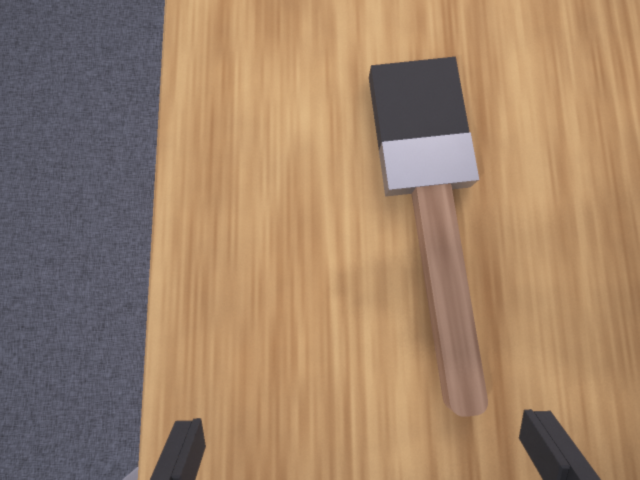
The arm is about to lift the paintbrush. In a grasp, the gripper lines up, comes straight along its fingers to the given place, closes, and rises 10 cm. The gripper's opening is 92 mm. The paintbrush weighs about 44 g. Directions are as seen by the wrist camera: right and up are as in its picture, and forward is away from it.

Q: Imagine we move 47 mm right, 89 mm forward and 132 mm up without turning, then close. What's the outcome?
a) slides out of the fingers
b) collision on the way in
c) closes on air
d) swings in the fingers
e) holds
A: c

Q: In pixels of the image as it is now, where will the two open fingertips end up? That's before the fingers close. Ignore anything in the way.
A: [345, 90] and [526, 85]

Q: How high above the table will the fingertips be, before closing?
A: 22 mm
